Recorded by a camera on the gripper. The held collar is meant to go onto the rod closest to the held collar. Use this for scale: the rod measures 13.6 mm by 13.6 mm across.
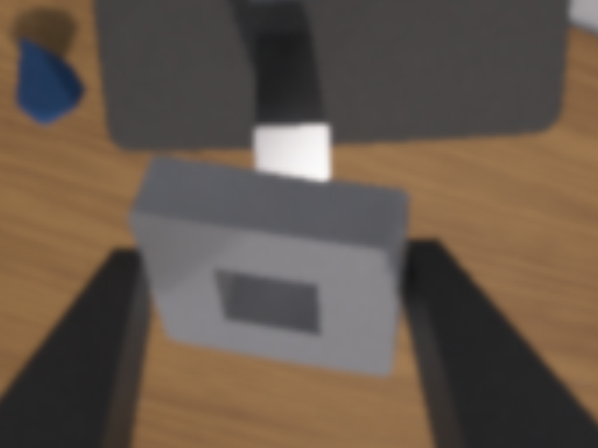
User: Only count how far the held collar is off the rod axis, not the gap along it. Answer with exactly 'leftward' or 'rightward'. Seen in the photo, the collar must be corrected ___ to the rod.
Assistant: rightward

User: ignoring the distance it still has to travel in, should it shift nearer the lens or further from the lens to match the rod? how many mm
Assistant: further from the lens, 7.2 mm

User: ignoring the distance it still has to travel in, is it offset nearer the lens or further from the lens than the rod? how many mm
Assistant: nearer the lens, 7.2 mm

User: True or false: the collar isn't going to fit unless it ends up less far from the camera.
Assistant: False

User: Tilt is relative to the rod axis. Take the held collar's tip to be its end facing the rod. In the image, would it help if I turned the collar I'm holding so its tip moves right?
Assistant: No

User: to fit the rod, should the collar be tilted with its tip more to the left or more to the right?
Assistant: left

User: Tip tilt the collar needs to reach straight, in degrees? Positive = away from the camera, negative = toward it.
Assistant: +22.8°
